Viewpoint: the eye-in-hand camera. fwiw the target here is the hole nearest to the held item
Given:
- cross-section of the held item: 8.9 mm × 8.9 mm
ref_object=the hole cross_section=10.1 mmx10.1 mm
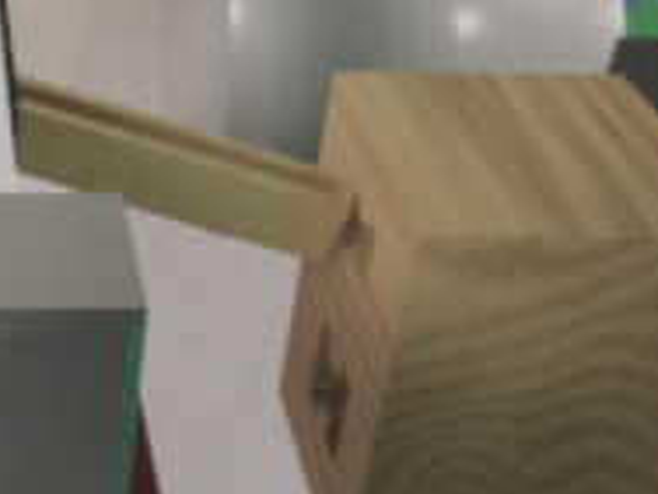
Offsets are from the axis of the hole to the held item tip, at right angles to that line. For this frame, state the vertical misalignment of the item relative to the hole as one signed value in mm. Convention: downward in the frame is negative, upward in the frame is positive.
+3 mm

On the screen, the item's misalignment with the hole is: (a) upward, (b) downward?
(a) upward

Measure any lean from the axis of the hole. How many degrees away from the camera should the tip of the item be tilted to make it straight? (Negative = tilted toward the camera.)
-13°

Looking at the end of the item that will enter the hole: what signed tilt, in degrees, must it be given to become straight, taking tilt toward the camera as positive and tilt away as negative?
13°

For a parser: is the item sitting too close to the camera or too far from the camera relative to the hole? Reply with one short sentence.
It is too far from the camera.

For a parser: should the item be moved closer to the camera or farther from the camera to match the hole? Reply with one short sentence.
It should be moved closer to the camera.

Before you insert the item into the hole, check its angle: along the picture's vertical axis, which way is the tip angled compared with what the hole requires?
Down

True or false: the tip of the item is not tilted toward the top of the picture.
True

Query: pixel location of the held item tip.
x=326, y=217

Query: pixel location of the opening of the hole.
x=359, y=238

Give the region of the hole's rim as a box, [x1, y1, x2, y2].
[343, 187, 376, 289]

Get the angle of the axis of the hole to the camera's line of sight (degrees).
73°

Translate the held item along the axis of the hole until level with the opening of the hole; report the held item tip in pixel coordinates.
x=351, y=217

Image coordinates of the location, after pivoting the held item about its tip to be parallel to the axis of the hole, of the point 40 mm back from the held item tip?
x=18, y=212
